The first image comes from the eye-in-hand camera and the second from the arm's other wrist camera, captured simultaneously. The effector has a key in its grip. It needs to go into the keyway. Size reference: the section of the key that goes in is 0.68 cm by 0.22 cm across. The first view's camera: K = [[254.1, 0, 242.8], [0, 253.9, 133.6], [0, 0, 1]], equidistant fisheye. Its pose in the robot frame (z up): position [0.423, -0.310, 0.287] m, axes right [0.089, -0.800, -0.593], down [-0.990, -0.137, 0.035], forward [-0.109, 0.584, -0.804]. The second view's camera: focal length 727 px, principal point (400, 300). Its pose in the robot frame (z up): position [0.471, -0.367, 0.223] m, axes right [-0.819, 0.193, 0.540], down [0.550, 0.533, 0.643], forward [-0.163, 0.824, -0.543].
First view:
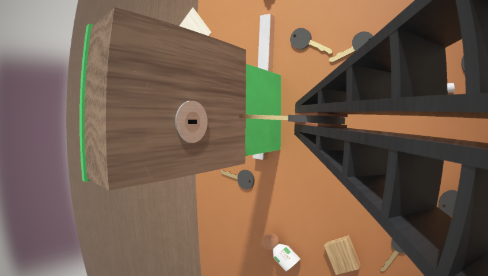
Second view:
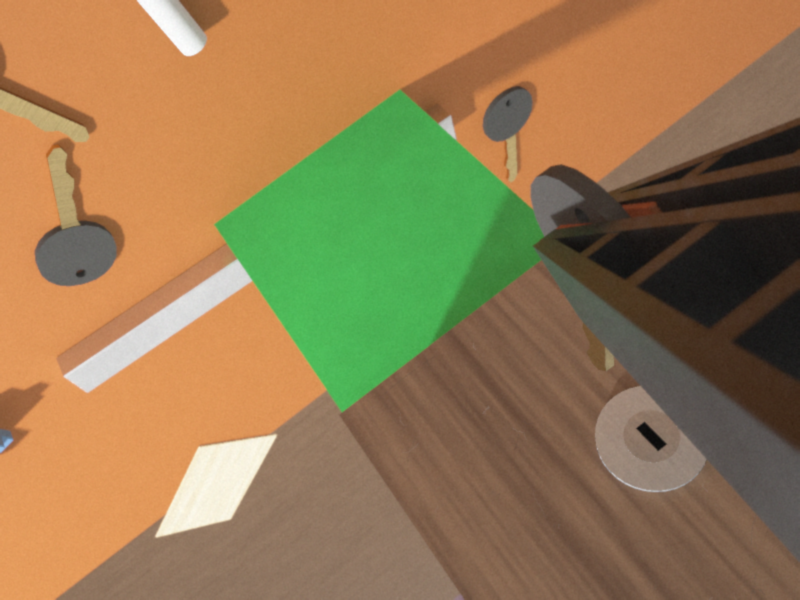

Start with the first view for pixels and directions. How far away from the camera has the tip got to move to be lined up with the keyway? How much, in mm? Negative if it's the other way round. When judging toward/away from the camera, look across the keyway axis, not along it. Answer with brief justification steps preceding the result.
The first view: tip at (240, 116), keyway at (192, 121)
The second view: tip at (599, 363), keyway at (651, 436)
Let g be the gap along the axis, d the offset away from the first view's camera, and s the offset downward in the first view
s ≈ -3.3 mm
In the first view it looks 27.5 mm out along the axis: 0.67 g + 0.74 d + 0.01 s = 27.5
In the second view it looks -11.3 mm across the axis (right is positive): -0.72 d + 0.69 s = -11.3
Solving: g = 27.3 mm, d = 12.5 mm
=> -12.5
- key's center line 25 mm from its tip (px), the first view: (278, 117)
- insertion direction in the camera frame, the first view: [-0.80, -0.04, 0.59]
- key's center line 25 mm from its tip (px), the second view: (596, 307)
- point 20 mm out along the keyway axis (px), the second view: (652, 406)
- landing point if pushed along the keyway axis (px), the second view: (604, 407)
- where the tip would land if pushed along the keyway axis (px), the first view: (206, 116)
